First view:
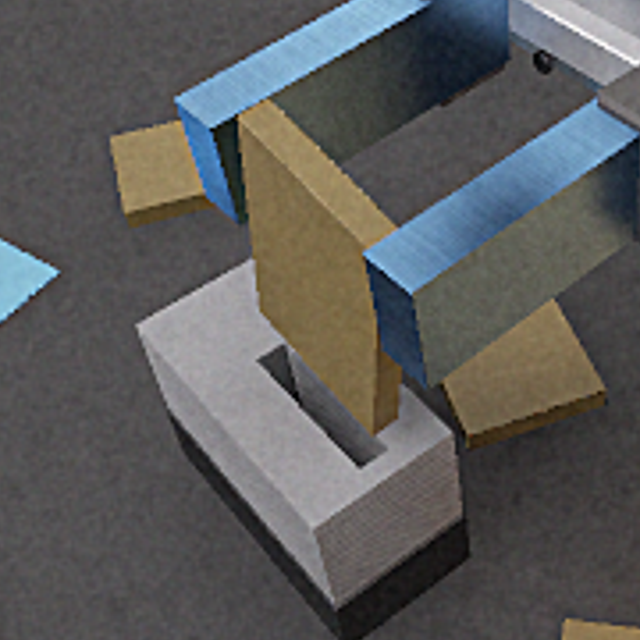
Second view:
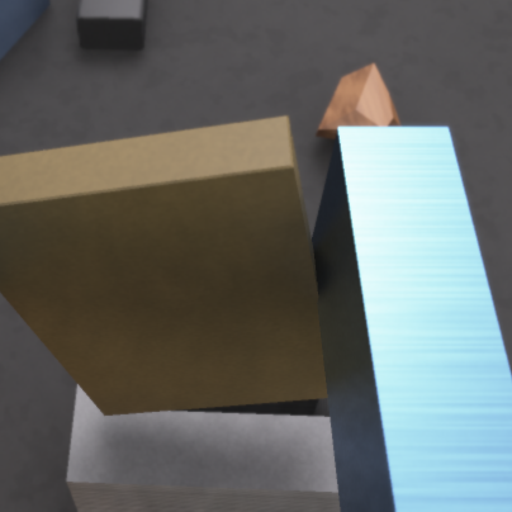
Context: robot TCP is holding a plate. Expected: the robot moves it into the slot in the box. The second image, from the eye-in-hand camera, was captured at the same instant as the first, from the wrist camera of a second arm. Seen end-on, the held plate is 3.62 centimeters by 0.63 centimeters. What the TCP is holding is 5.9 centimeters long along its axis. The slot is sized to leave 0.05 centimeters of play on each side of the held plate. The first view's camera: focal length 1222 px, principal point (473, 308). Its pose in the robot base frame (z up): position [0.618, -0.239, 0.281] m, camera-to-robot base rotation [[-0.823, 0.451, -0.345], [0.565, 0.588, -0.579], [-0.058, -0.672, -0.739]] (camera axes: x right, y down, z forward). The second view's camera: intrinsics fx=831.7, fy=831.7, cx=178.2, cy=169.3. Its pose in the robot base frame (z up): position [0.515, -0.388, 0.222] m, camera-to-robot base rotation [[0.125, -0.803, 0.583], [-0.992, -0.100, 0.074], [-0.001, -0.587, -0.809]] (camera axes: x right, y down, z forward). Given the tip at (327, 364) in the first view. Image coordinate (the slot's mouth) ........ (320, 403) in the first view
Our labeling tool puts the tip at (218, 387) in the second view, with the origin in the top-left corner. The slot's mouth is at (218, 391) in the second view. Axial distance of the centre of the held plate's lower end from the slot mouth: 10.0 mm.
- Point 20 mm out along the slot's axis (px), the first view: (304, 338)
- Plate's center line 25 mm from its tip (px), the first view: (325, 295)
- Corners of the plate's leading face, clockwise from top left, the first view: (259, 311), (284, 295), (398, 419), (372, 437)
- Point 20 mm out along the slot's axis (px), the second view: (223, 341)
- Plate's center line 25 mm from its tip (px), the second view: (183, 316)
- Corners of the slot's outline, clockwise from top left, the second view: (109, 366), (328, 374), (331, 416), (105, 408)
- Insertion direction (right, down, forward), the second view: [0.00, 0.59, 0.81]
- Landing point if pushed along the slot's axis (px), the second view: (215, 410)
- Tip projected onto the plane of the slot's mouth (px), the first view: (334, 395)

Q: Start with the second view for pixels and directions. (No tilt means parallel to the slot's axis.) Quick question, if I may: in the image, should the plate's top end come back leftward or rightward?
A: It should come back 13° rightward.

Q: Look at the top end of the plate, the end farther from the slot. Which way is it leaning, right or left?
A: Left

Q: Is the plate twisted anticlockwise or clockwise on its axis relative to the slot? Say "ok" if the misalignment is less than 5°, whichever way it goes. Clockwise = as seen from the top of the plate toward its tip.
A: ok

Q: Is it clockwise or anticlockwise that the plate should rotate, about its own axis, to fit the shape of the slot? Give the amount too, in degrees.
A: 2° clockwise

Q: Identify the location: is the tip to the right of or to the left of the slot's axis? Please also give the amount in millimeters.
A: 0.1 mm left

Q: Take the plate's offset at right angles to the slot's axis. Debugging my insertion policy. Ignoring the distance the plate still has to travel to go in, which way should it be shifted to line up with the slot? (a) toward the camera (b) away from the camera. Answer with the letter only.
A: b

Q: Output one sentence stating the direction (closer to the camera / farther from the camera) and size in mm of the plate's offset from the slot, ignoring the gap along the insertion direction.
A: The plate is 3.2 mm closer to the camera.

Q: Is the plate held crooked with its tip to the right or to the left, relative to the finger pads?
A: Right
